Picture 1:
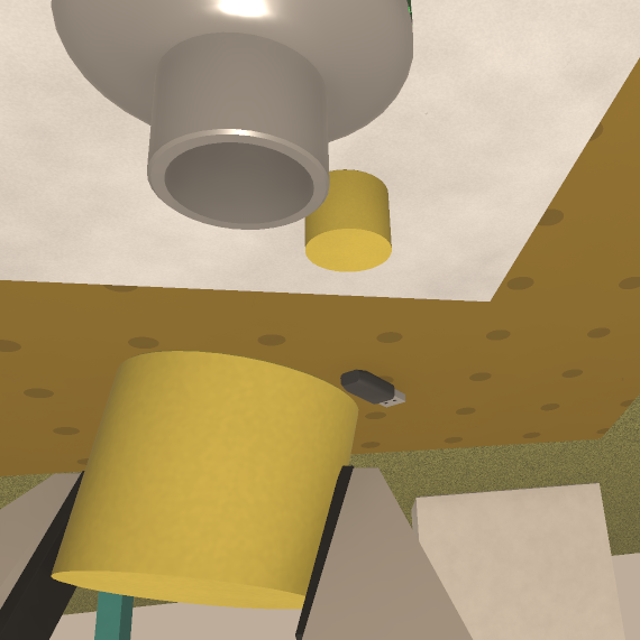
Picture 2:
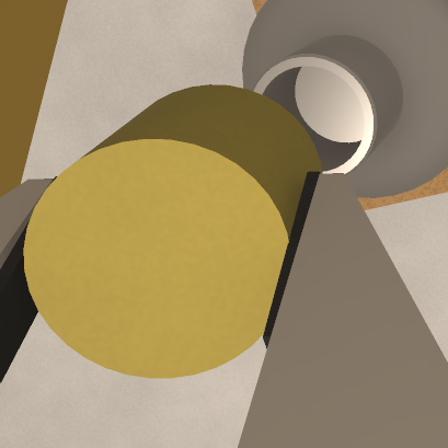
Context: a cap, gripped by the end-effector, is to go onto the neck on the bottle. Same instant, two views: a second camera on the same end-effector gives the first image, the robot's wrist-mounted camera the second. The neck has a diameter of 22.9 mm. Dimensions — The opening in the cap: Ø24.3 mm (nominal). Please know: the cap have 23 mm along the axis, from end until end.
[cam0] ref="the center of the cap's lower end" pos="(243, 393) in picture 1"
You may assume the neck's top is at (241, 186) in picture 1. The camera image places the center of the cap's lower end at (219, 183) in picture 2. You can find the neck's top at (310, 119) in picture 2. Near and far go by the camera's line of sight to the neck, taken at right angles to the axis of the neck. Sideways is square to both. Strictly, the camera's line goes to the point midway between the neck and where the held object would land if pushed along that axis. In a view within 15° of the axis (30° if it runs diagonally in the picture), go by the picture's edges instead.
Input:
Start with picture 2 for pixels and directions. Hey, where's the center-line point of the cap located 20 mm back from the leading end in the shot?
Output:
(169, 249)
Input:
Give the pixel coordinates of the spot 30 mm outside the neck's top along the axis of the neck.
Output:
(225, 186)
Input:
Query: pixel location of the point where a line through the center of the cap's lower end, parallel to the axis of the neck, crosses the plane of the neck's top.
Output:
(306, 117)
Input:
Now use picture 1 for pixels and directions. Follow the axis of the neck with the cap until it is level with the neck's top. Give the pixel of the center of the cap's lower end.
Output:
(248, 187)
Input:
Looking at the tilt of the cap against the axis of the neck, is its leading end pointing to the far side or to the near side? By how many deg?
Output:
near side, 4.3 deg
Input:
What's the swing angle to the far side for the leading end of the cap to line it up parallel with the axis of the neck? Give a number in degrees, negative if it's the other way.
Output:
4.3
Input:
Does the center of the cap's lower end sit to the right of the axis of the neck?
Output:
yes
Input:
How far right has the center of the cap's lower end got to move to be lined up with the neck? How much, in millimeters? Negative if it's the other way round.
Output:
-0.8
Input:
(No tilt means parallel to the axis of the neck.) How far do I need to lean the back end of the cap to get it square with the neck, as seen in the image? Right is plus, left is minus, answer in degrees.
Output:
11.4°
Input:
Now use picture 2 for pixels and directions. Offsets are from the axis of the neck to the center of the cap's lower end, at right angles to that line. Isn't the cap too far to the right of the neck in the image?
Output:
No
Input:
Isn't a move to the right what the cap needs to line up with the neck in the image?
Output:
Yes
